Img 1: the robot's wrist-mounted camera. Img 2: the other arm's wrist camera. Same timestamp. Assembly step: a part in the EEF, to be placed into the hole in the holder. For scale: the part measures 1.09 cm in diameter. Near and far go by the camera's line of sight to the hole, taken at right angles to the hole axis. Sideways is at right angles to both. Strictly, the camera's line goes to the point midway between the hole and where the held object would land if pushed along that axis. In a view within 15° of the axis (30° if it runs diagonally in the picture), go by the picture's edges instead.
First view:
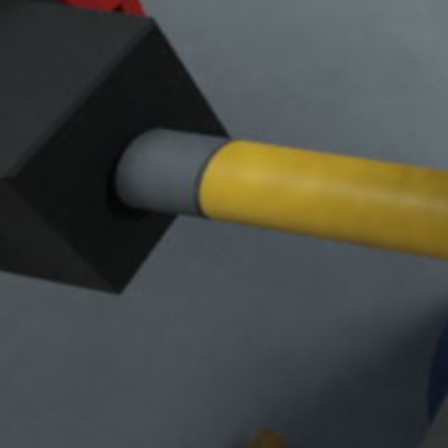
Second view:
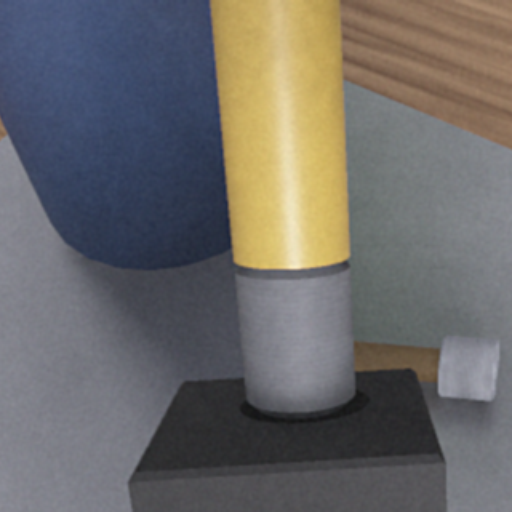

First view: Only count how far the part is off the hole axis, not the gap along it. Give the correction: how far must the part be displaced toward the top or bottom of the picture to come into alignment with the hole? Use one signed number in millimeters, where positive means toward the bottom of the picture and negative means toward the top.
+1.0 mm
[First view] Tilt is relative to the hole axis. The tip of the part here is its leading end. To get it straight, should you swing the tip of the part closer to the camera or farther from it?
closer
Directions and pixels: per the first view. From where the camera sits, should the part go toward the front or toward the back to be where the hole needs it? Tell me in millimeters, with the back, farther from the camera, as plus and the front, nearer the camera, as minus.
+1.6 mm
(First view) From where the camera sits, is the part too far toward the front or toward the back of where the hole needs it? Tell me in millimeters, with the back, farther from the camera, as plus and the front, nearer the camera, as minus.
-1.6 mm
